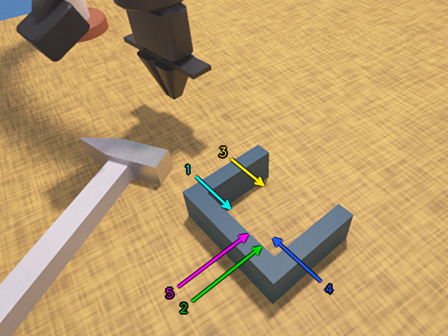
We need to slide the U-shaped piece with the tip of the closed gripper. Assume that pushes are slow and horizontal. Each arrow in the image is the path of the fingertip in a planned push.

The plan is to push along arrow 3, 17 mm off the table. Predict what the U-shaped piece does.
It slides, and turns clockwise by about 15° (seen from above).
